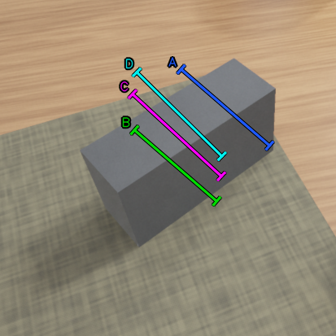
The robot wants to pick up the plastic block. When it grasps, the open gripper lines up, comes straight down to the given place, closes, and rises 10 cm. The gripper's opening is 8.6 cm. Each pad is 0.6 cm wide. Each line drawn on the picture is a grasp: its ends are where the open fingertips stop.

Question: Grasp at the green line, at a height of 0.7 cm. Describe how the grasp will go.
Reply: It's held firmly, and lifts cleanly.
